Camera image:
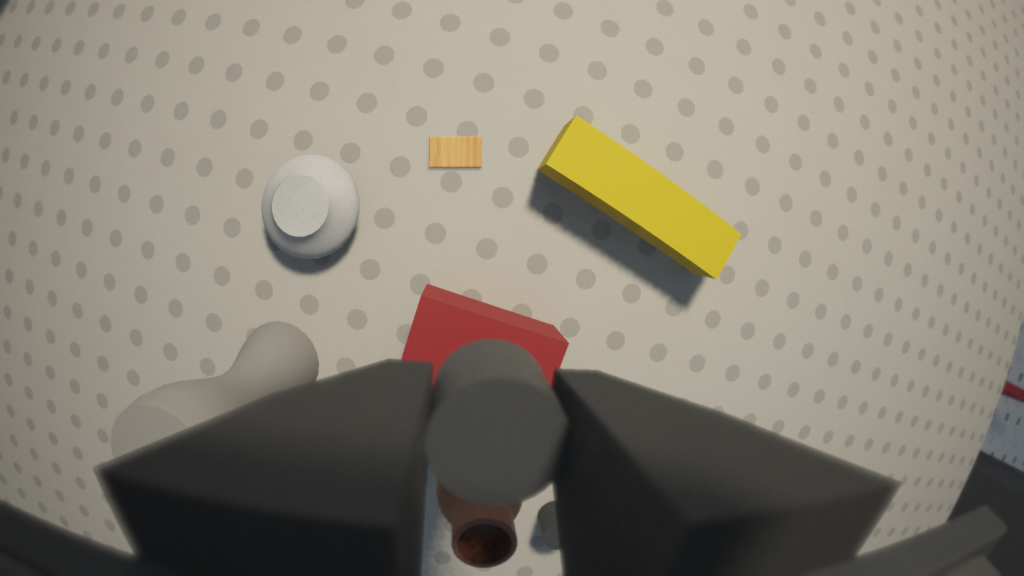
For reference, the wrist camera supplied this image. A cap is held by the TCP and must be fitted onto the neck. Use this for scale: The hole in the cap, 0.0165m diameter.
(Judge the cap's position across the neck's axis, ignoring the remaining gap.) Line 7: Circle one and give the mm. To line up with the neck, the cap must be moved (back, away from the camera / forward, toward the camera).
Back, away from the camera, 43.0 mm

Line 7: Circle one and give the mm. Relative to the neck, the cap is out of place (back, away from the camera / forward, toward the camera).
Forward, toward the camera, 43.0 mm

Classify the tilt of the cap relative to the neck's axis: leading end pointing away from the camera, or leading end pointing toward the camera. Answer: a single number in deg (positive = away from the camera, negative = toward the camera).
-1
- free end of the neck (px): (484, 544)
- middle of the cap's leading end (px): (490, 393)
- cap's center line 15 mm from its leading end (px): (495, 427)
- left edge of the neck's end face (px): (451, 547)
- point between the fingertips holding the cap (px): (491, 393)
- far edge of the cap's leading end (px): (494, 443)
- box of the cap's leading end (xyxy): [433, 338, 546, 443]
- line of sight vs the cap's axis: 21°
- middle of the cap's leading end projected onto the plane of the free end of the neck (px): (487, 375)
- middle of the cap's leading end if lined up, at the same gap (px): (487, 572)
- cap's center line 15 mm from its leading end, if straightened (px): (495, 426)
